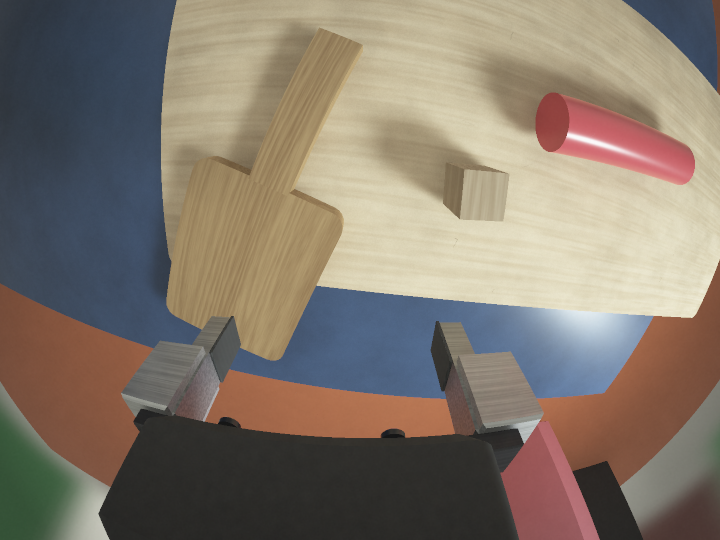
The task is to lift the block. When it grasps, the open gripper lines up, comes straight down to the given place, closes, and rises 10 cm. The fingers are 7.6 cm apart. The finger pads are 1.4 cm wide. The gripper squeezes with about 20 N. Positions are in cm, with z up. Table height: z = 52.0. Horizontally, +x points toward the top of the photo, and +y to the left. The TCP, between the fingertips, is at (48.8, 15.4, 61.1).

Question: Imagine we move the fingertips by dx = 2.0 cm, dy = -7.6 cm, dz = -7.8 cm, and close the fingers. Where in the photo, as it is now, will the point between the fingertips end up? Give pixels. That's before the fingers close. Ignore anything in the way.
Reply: (469, 225)

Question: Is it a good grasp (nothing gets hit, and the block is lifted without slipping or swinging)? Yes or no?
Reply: No

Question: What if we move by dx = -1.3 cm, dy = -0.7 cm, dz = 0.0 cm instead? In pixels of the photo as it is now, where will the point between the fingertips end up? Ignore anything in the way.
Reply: (351, 361)

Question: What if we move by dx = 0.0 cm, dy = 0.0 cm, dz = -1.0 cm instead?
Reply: (334, 320)
